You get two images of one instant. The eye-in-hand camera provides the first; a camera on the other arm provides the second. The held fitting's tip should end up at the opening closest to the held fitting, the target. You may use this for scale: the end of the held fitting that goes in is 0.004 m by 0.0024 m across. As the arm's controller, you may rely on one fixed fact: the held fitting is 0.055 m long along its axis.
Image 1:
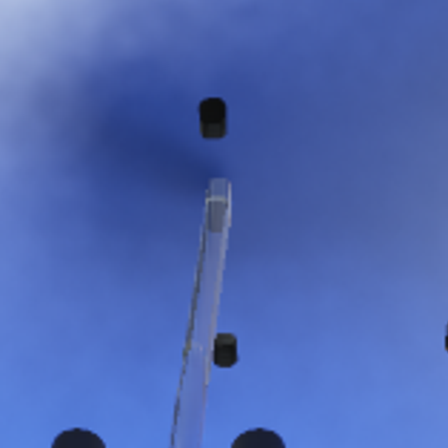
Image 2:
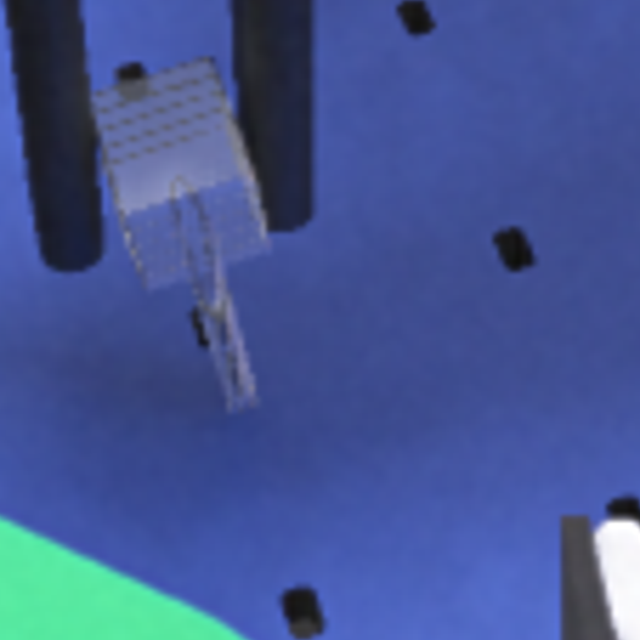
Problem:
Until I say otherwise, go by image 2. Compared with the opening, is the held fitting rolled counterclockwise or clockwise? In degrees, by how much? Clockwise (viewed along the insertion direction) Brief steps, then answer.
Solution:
Across its tip, its midline runs from x=225, y=393 to x=252, y=384
Matched to the opening, that would run from x=224, y=393 to x=252, y=384
So it's rolled about 1° counterclockwise
So: Counterclockwise, 1°
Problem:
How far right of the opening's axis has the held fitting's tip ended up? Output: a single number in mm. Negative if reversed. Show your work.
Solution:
Tip at x=238, y=388, opening at x=211, y=326
Gap along the axis ≈ 1.6 mm
Pushed straight in, it lands at x=239, y=399
Its miss has a component of 24.6 px right
Scale that way ≈ 12.02 px/mm
Offset = 24.6 / 12.02 = 2.0 mm
So: 2.0
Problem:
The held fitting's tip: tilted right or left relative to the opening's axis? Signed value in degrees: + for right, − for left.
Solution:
4
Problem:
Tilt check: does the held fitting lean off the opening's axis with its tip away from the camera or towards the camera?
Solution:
Away
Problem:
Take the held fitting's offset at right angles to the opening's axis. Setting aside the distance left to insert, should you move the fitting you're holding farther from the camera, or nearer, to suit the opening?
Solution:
Farther
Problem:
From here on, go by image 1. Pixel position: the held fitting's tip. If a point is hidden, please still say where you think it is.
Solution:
x=220, y=192
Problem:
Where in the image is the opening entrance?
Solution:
x=213, y=118
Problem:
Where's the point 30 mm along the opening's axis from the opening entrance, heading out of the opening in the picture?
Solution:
x=225, y=227
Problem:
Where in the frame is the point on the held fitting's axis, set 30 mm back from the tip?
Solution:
x=192, y=390
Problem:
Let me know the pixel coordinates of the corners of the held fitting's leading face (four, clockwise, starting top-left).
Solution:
x=208, y=177, x=230, y=177, x=232, y=207, x=210, y=207
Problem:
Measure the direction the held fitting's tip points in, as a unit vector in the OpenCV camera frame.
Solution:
[0.11, -0.66, 0.74]
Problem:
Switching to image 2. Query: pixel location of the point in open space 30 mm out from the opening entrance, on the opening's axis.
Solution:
x=199, y=100
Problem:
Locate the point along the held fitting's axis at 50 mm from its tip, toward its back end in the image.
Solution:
x=174, y=161
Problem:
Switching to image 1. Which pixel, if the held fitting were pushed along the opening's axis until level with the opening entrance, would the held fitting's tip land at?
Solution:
x=219, y=187
